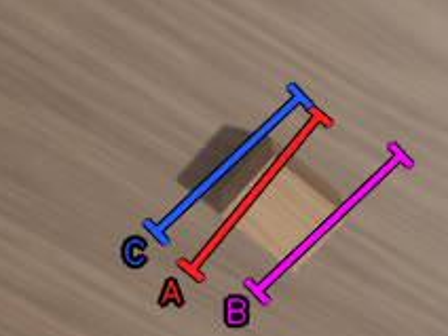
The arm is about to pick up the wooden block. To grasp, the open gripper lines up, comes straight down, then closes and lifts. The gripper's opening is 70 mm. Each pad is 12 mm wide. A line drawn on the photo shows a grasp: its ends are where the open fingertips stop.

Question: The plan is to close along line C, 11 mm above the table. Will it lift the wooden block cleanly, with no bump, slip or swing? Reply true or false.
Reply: false
